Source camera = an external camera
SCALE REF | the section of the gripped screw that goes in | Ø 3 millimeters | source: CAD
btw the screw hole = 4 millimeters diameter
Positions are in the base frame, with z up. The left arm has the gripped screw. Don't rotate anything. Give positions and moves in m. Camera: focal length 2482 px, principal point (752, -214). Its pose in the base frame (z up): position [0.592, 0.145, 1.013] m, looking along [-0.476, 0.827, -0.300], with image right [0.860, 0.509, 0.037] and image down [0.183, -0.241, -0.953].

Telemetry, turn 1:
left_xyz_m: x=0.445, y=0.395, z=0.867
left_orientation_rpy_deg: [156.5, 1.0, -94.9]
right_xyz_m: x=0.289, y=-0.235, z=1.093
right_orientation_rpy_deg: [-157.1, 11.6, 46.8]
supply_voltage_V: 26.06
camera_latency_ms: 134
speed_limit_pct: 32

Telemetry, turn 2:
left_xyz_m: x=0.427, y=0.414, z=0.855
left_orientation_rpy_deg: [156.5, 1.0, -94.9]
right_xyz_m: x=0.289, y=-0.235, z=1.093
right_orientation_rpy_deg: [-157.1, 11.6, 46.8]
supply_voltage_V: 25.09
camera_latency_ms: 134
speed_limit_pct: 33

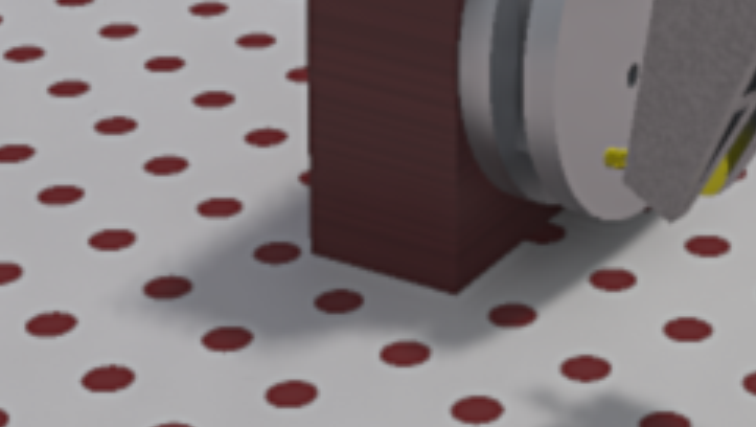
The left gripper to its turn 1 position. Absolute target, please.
x=0.445, y=0.395, z=0.867
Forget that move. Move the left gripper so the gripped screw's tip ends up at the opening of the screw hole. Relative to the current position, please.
x=-0.015, y=0.030, z=-0.002
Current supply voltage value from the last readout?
25.09 V
